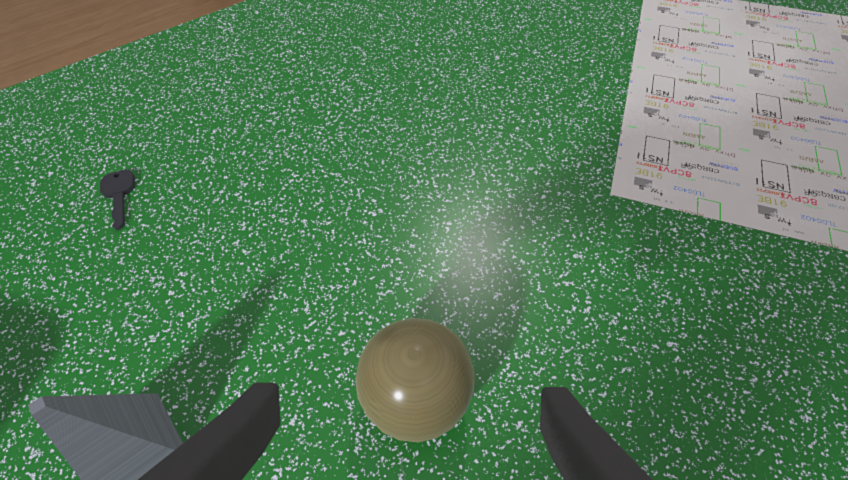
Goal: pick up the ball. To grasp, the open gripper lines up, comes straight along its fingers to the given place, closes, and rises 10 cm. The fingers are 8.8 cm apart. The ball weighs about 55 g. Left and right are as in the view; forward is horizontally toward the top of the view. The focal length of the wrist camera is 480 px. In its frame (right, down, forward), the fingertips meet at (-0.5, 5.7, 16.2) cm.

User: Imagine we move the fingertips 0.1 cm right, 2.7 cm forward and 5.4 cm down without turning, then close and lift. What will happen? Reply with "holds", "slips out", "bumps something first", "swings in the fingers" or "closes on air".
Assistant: holds

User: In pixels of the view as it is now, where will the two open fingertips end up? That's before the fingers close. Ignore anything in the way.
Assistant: (321, 380) and (512, 383)

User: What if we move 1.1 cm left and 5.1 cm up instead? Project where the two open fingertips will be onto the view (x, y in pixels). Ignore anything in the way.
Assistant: (184, 345) and (532, 349)

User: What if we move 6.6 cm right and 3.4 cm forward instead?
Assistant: (469, 313) and (705, 315)

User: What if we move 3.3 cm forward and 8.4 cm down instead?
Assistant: (332, 390) and (501, 392)

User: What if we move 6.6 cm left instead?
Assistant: (86, 406) and (343, 410)

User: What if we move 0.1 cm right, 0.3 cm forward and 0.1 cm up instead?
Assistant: (283, 396) and (542, 400)

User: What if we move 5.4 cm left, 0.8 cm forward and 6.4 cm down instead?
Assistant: (200, 431) and (392, 434)

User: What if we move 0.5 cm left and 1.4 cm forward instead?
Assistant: (272, 366) and (520, 370)

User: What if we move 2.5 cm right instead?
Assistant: (354, 405) and (616, 409)
